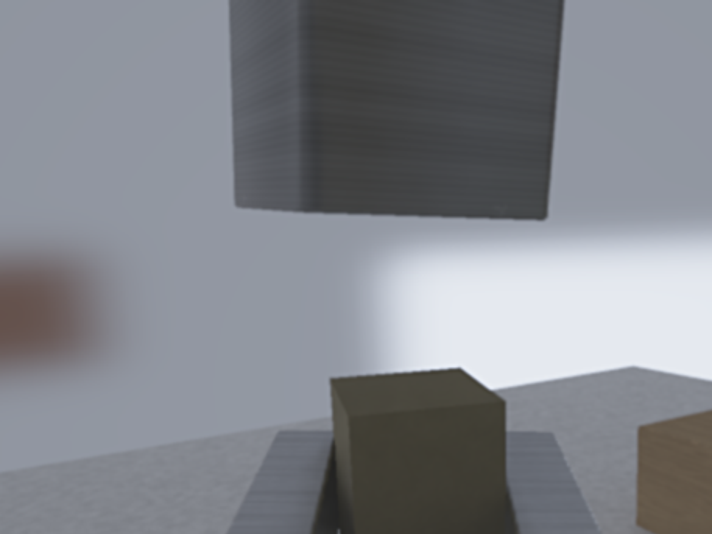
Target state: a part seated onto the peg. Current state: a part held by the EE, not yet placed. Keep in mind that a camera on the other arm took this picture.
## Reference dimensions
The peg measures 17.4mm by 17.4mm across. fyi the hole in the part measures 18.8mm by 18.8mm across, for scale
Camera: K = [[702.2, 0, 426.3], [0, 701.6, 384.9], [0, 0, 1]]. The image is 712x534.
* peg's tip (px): (411, 388)
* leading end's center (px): (382, 213)
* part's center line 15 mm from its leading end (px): (385, 58)
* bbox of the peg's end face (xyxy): [329, 366, 506, 416]
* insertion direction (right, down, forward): [0.03, 0.97, 0.25]
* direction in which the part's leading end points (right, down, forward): [-0.04, 0.97, 0.24]
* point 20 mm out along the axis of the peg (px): (405, 215)
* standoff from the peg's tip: 20.3 mm
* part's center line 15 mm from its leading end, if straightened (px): (375, 58)
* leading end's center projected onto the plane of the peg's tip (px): (390, 400)

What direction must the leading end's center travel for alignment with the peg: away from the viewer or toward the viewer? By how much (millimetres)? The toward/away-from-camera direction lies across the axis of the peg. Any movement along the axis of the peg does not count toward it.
away, 4.9 mm

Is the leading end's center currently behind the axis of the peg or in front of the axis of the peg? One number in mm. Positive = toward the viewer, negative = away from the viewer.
4.9

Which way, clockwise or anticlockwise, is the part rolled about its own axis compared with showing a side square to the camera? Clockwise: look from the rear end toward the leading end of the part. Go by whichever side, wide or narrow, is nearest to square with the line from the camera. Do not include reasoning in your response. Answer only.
anticlockwise

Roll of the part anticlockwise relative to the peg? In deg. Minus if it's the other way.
14

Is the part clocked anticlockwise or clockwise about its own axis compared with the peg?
anticlockwise

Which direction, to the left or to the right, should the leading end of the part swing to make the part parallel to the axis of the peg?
right

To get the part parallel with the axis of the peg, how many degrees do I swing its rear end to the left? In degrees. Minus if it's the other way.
4
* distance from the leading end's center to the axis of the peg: 5.5 mm
